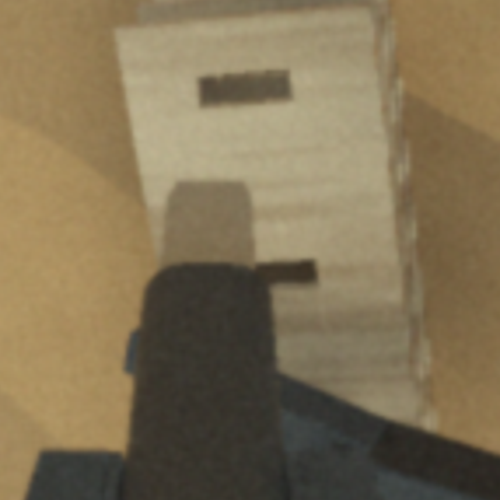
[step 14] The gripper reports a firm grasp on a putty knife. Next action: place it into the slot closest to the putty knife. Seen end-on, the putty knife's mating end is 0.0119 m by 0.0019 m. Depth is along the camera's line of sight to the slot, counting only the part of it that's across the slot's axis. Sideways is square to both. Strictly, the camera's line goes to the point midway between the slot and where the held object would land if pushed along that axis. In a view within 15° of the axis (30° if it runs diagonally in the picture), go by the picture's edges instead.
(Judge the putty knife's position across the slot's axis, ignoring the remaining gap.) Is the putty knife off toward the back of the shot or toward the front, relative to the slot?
Toward the back
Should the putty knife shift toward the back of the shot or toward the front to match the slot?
Toward the front
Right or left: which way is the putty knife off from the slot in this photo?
It's off to the right.
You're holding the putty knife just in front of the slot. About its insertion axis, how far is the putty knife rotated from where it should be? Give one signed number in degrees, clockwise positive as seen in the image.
+9°
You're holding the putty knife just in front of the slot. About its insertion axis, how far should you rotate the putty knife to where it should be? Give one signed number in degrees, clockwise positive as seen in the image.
-9°
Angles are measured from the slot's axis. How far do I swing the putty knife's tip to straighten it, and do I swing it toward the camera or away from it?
7°, toward the camera
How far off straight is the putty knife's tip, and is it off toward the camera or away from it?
7°, away from the camera
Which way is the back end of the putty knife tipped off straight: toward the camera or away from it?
The back end is tipped toward the camera.
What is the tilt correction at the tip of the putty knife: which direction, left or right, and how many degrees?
Right, 9°
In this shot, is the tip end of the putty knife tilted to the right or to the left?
It's tilted to the left.
